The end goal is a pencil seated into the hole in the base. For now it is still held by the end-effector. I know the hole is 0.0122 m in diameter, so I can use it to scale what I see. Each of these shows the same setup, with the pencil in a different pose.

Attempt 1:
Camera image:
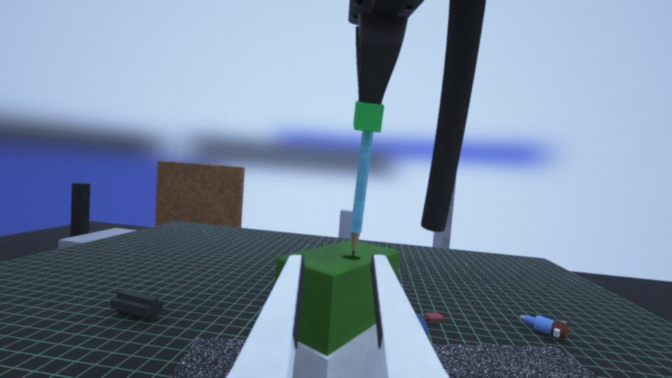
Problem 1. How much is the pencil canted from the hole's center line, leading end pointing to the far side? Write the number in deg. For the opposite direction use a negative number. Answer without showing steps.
-1
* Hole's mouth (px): [351, 257]

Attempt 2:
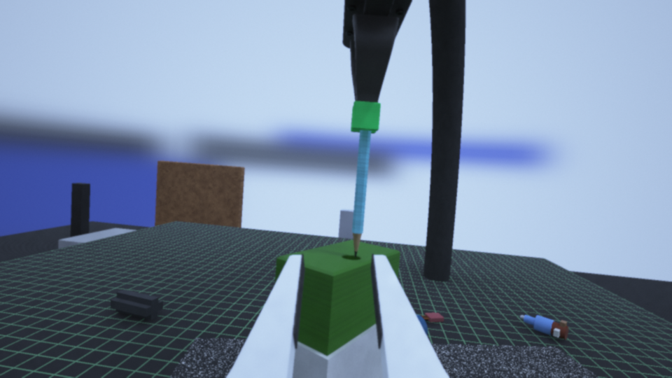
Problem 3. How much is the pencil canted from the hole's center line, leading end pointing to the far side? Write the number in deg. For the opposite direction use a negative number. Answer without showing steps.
0
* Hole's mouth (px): [351, 257]

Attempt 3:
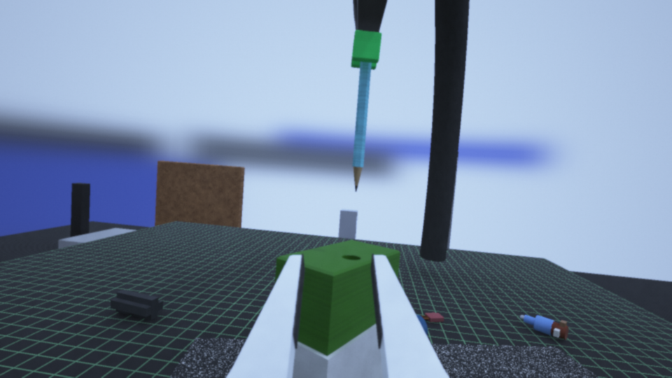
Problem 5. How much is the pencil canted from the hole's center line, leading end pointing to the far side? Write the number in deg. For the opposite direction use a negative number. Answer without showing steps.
0
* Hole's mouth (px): [351, 257]

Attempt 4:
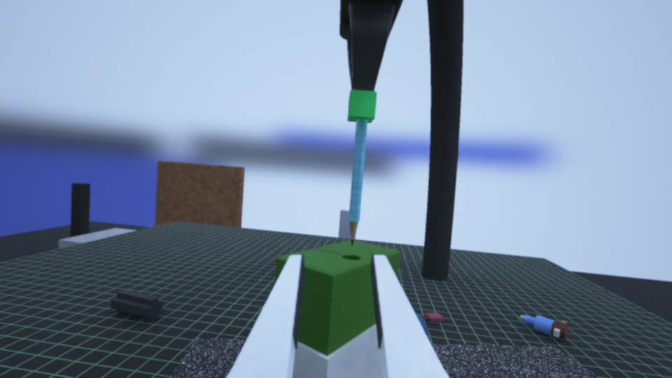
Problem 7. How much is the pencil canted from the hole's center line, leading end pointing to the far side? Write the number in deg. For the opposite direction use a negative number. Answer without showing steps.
0
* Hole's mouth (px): [351, 257]

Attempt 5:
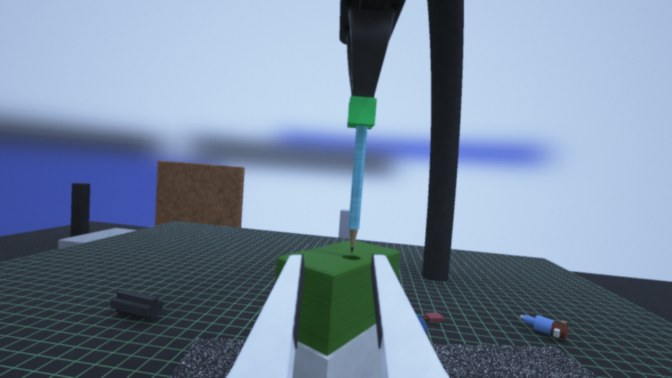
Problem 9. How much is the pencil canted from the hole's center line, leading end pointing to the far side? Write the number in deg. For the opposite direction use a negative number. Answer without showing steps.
0
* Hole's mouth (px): [351, 257]

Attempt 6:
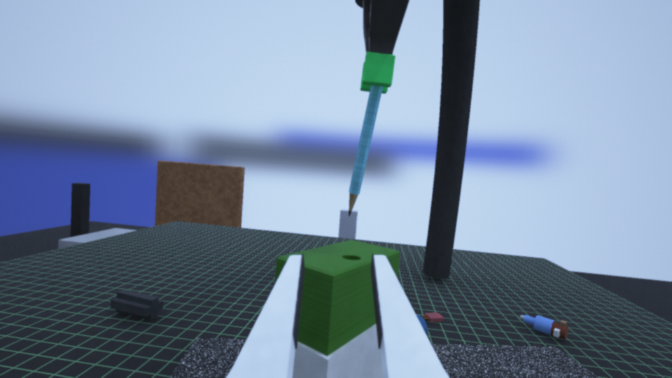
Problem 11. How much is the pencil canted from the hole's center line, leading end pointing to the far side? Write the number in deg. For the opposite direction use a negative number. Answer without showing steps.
11
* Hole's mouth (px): [351, 257]

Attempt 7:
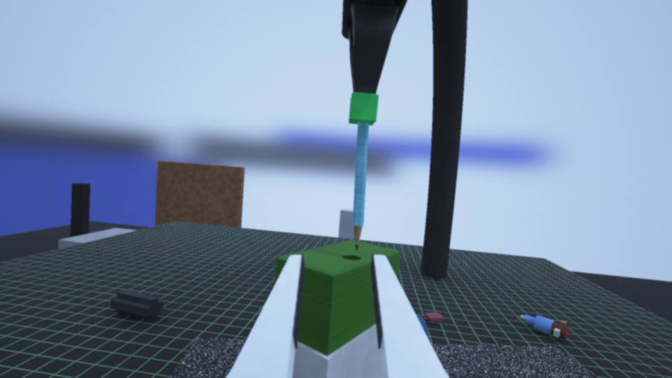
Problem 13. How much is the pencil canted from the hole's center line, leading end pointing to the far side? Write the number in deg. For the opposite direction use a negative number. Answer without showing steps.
-2
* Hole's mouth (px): [351, 257]

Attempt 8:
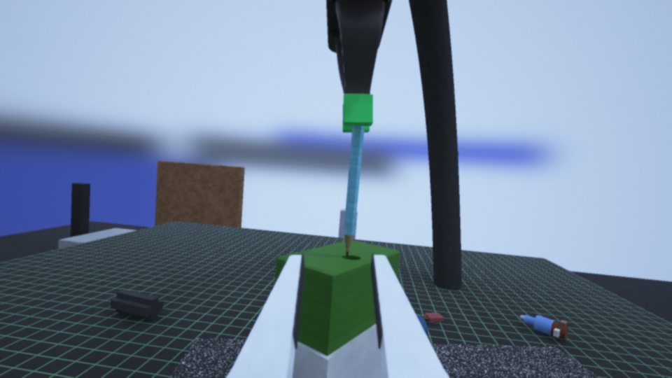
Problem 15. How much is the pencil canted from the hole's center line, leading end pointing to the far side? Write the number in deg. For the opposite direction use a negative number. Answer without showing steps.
9
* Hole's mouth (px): [351, 257]
